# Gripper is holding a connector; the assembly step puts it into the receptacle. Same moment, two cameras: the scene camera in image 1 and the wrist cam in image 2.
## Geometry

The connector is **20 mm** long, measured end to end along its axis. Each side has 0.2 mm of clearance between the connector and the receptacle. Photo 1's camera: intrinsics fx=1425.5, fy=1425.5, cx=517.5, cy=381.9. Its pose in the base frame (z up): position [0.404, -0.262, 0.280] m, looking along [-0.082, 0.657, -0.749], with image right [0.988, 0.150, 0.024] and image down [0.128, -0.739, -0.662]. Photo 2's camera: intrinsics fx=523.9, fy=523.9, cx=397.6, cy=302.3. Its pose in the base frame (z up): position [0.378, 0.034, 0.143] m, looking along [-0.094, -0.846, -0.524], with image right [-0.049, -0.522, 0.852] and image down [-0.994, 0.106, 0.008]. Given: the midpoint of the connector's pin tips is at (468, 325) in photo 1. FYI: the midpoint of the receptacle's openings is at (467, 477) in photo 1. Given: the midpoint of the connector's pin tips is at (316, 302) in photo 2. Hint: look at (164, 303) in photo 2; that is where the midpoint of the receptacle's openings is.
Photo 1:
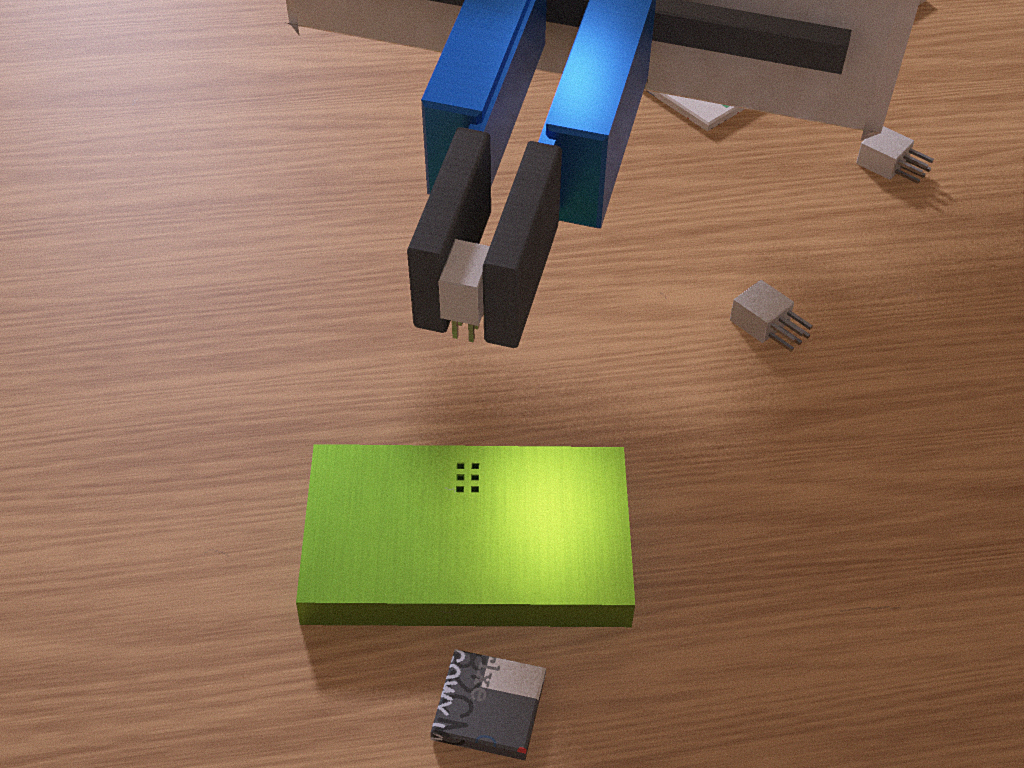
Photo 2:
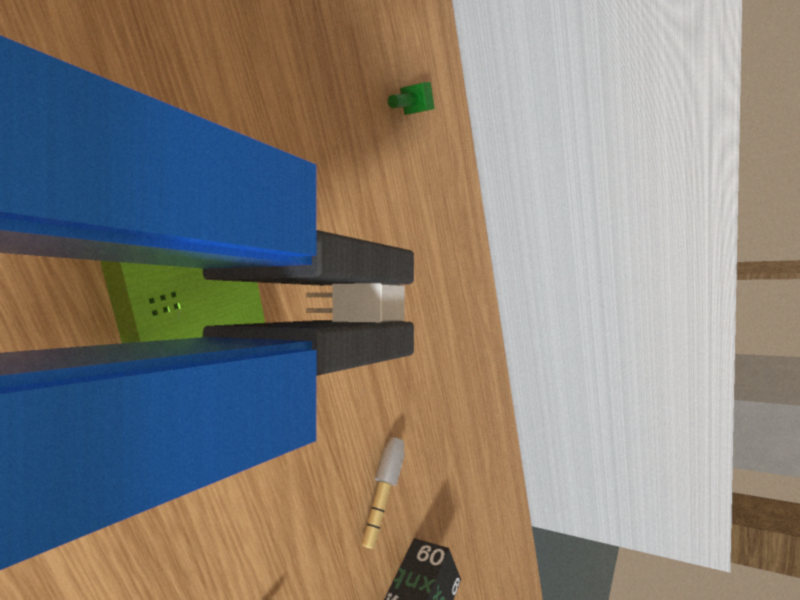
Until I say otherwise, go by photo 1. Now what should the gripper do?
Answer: Tilt the connector's tail end 5° further from the camera, pivoting on its leading end. Turn it 15° anticlockwise, as seen from its tail end. Shift the connector 0.18 cm further from the camera. Then push it straight in.
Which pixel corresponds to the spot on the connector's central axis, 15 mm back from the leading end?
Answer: (466, 279)
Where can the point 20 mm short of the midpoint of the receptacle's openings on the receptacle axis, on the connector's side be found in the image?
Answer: (467, 423)
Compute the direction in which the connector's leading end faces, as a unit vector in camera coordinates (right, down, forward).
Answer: [-0.01, 0.59, 0.81]
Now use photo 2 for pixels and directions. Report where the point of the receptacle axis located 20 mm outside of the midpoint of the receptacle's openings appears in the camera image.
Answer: (211, 304)
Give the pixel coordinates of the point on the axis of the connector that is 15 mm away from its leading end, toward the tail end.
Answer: (373, 302)
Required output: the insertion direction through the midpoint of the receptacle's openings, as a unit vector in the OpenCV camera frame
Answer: [-0.85, -0.01, 0.52]
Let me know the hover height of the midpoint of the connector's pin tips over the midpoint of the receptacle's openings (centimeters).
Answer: 5.43 cm
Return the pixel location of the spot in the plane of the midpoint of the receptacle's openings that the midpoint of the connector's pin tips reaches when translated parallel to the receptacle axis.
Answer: (170, 301)
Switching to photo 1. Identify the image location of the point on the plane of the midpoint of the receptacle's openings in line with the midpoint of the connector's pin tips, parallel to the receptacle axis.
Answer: (468, 483)
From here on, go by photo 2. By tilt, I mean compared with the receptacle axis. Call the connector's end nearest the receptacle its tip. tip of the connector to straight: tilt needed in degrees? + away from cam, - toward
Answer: +6°
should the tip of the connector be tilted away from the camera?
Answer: yes
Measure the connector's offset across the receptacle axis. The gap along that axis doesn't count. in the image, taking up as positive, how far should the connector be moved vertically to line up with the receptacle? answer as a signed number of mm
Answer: -0.8 mm
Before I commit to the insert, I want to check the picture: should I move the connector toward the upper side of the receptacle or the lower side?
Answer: Move it toward the lower side in the picture.
